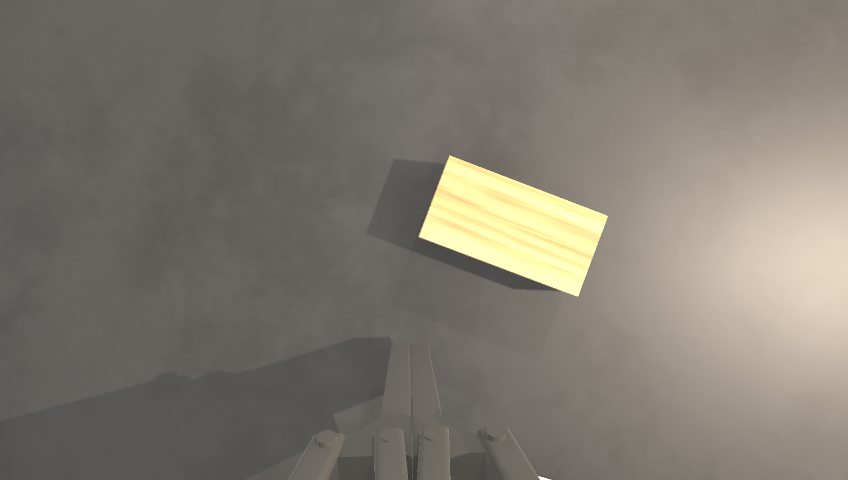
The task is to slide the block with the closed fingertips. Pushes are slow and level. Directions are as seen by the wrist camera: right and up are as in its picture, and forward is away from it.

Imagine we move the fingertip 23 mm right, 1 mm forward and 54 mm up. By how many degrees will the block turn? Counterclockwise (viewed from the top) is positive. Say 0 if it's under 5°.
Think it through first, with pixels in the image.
The push goes from (410, 369) to (479, 206).
In the image, it goes mostly up.
The center of mass is at (508, 227).
The push's line passes left of the center of mass.
Pushing up, left of the center of mass, turns it clockwise.
Answer: -41
